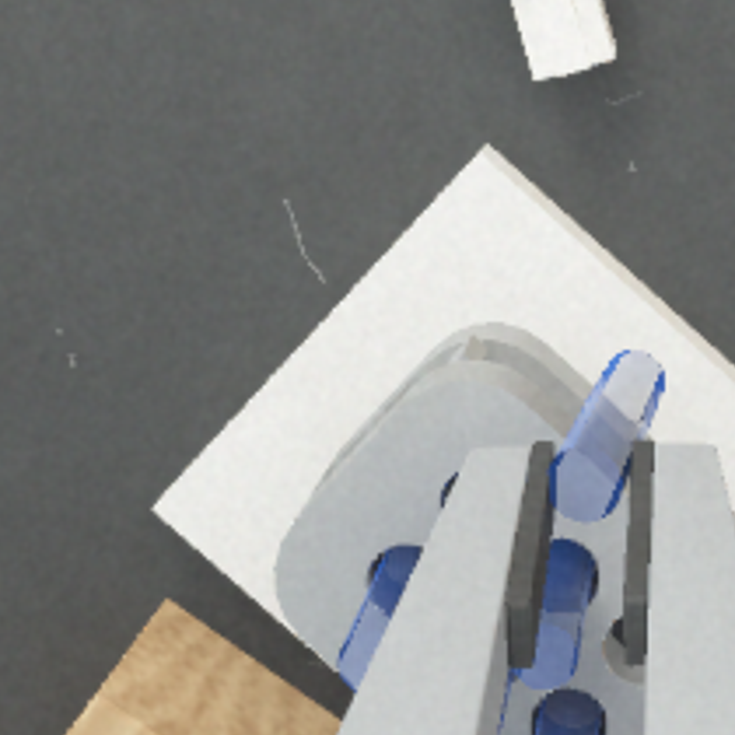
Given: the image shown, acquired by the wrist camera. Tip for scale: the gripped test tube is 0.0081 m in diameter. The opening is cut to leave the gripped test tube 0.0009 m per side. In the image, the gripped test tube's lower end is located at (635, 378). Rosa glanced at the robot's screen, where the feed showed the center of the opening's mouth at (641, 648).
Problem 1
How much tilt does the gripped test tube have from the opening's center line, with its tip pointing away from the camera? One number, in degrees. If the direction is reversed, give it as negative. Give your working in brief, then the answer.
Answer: Tip at (635, 378)
30 mm back along its center line: (593, 465)
If it were straight, that would be at (620, 475)
The difference has a component of 7.1 px toward the camera
At about 8.99 px/mm, that's 7.1 / 8.99 = 0.8 mm
Its rear end leans asin(0.8 / 30) = 2° that way, so its tip points away from the camera
Final answer: 2
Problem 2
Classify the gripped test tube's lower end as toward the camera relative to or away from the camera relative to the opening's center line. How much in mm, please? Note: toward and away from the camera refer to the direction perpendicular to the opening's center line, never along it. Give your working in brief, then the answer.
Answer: Tip at (635, 378), opening at (641, 648)
Gap along the axis ≈ 1.8 mm
Pushed straight in, it lands at (636, 373)
Its miss has a component of 272.8 px toward the camera
Scale that way ≈ 7.5 px/mm
Offset = 272.8 / 7.5 = 36.4 mm
Final answer: 36.4 mm toward
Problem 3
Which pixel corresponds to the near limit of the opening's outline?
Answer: (646, 612)
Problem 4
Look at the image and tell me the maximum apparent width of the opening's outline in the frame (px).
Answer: 76
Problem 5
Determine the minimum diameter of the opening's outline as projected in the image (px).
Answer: 73
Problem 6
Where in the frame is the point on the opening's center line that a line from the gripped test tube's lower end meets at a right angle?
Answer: (641, 656)
